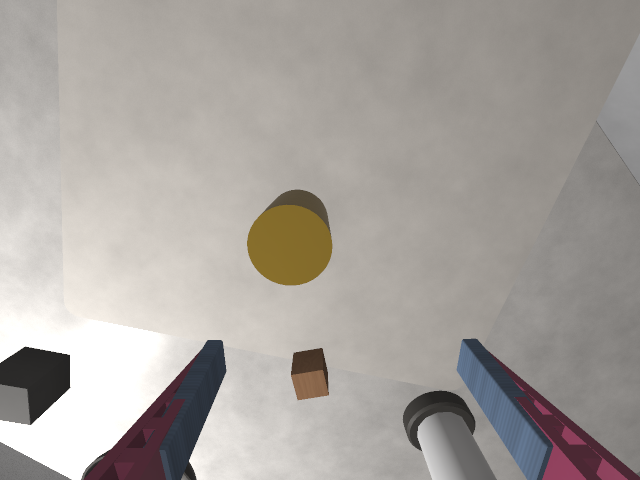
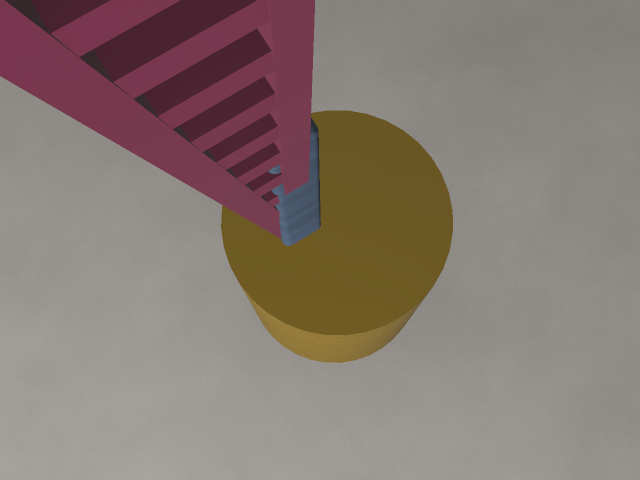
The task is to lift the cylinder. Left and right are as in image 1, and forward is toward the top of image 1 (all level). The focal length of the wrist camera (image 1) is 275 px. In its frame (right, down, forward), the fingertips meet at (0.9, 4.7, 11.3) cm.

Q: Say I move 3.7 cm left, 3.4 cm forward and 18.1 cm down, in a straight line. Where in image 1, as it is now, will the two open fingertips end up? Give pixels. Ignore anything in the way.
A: (242, 202) and (338, 202)

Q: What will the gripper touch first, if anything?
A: Nothing

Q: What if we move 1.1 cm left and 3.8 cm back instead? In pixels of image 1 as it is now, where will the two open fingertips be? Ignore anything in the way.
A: (210, 426) and (422, 425)

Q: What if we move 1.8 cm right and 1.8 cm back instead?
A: (271, 391) and (493, 389)
